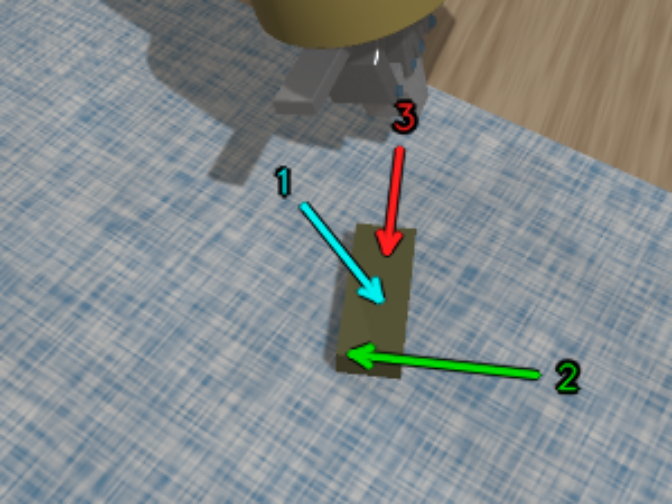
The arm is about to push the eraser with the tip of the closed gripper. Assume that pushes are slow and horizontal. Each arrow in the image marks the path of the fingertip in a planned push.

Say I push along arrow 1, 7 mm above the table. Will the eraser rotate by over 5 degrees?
Yes
